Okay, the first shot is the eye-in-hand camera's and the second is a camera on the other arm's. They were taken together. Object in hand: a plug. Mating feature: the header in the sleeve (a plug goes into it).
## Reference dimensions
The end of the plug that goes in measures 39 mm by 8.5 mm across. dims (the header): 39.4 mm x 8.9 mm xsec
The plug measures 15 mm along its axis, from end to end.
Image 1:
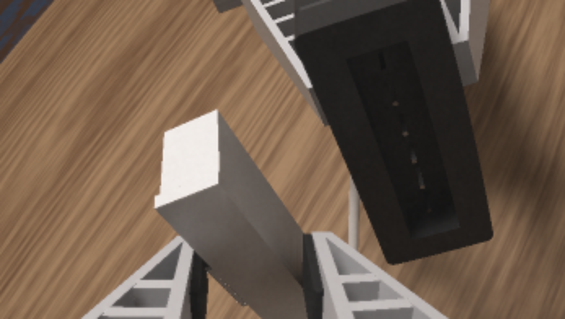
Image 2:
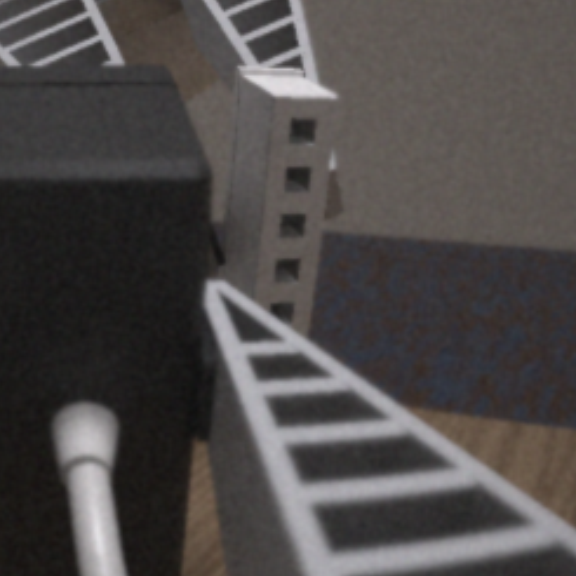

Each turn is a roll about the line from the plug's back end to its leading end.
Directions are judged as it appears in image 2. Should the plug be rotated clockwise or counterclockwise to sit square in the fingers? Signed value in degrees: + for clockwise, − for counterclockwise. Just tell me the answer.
-25.5
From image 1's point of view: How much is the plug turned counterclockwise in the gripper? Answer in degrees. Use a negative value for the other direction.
25.5
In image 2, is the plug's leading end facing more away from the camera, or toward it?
toward
